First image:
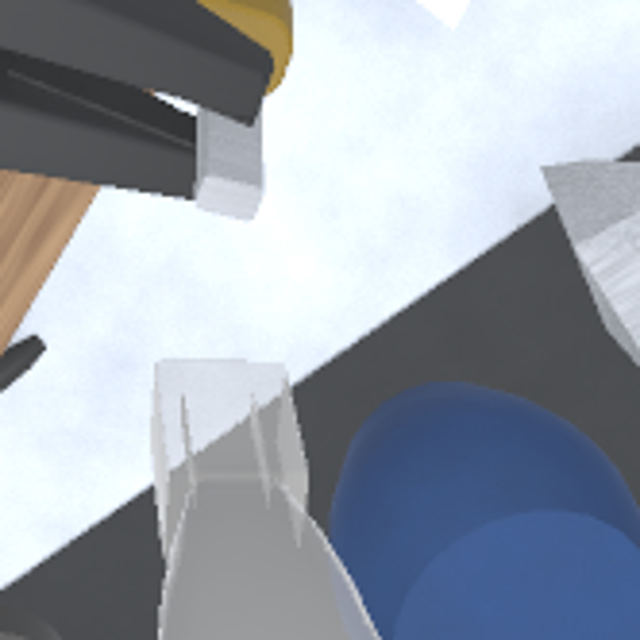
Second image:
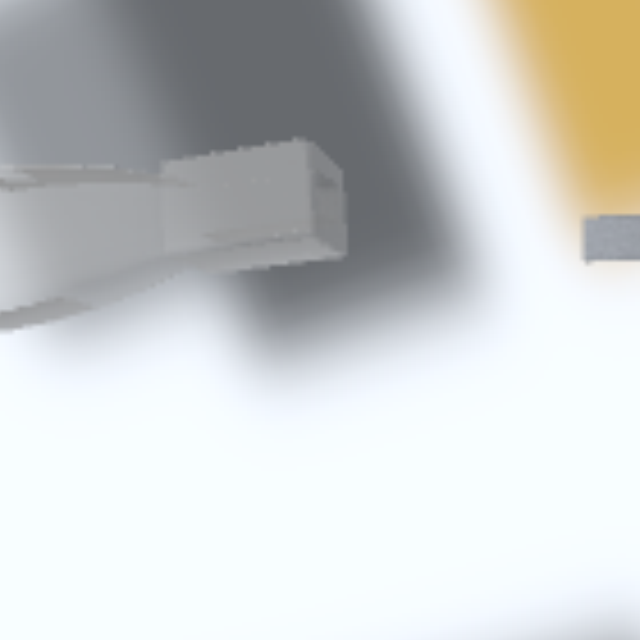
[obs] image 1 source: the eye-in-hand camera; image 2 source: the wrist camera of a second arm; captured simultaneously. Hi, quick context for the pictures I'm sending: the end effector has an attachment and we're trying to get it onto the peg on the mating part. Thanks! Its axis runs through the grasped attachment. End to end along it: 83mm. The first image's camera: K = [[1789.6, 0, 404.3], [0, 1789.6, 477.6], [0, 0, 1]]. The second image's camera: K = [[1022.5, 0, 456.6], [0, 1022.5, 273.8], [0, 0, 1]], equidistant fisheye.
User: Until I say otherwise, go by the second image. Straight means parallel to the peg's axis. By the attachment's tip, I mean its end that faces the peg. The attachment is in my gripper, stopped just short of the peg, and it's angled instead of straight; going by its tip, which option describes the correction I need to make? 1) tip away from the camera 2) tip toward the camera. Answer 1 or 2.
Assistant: 1

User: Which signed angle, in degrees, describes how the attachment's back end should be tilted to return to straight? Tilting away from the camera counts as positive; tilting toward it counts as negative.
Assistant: -5°

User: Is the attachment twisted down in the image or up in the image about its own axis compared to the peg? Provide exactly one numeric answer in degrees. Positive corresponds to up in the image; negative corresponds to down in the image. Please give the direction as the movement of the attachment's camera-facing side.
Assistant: 12

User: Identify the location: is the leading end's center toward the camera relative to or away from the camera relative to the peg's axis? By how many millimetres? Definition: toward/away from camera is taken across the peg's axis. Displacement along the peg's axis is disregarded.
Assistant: Away, 0.3 mm

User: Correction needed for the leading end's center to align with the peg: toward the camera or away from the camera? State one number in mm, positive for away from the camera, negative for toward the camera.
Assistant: -0.3

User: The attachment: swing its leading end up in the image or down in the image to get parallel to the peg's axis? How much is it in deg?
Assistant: Down, 6°

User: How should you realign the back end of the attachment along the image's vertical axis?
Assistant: Tilt it up
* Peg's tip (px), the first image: (229, 198)
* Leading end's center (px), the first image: (216, 403)
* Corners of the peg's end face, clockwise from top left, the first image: (205, 173), (265, 189), (252, 223), (193, 208)
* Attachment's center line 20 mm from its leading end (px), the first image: (239, 539)
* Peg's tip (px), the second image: (583, 239)
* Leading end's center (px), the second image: (328, 199)
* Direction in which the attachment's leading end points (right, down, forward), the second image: [0.98, -0.12, -0.18]
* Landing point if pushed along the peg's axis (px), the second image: (582, 193)
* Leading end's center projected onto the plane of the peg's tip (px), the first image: (218, 234)

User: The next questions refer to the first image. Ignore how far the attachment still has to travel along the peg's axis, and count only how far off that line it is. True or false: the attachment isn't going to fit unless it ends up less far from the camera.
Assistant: True

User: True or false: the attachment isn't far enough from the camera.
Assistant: False
